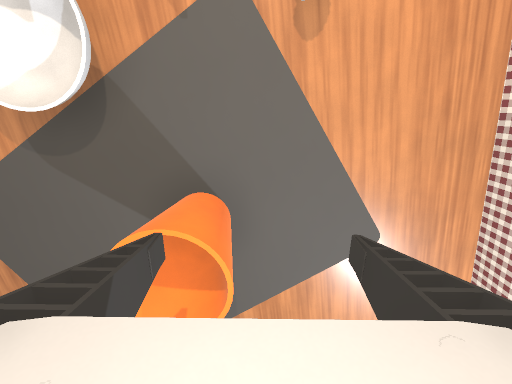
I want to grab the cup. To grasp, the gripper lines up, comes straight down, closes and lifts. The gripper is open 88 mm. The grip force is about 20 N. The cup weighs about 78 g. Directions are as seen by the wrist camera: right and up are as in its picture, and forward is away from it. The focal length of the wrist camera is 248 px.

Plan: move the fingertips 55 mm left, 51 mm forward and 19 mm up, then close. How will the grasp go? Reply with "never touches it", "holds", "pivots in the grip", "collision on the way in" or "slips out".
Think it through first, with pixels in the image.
Open fingertips: (110, 201) and (240, 202)
Their height above the table: 74 mm
Way in: clear.
The fingers overlap it by 30 mm from their tips.
They meet a corner or a slope.
That's too steep for friction to hold.
Answer: slips out
